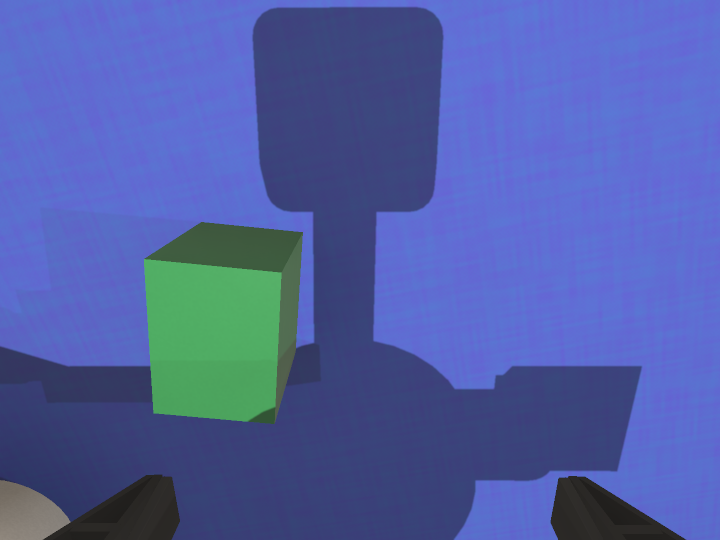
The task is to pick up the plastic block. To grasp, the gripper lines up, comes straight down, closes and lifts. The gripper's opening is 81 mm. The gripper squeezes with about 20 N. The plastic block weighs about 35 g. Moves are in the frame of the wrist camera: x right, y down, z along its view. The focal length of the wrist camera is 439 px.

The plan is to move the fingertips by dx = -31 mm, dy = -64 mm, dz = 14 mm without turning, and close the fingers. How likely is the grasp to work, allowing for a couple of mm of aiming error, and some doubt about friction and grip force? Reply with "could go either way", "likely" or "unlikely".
unlikely

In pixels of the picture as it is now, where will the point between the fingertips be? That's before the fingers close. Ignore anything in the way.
(238, 208)

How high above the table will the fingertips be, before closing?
15 mm
